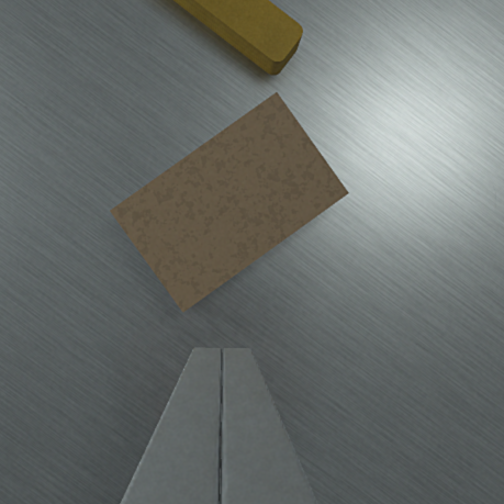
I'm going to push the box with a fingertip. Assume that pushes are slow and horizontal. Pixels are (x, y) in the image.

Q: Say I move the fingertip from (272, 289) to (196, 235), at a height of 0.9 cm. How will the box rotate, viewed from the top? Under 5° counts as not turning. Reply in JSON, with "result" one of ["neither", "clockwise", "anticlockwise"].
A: {"result": "clockwise"}
